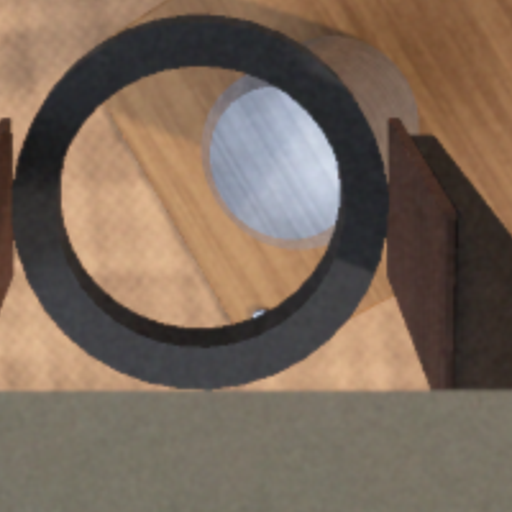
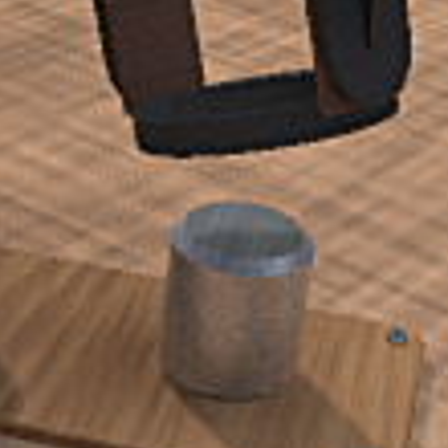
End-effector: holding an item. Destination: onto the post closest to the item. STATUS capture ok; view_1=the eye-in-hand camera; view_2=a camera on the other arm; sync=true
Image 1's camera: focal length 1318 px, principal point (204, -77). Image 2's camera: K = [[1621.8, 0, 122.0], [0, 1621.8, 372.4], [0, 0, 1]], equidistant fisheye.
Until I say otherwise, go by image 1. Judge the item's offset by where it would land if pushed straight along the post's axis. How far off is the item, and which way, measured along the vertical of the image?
1.5 mm toward the top
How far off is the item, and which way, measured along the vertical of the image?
1.5 mm toward the top
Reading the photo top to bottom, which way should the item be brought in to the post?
Toward the bottom
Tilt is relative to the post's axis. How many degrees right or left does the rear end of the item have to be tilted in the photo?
22° left.
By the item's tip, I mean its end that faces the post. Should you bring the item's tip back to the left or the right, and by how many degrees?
The right, 22°
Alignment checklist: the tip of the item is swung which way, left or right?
left
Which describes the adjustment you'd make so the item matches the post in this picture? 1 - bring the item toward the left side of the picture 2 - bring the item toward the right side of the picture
2
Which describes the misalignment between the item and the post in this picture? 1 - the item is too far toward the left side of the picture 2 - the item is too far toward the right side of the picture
1
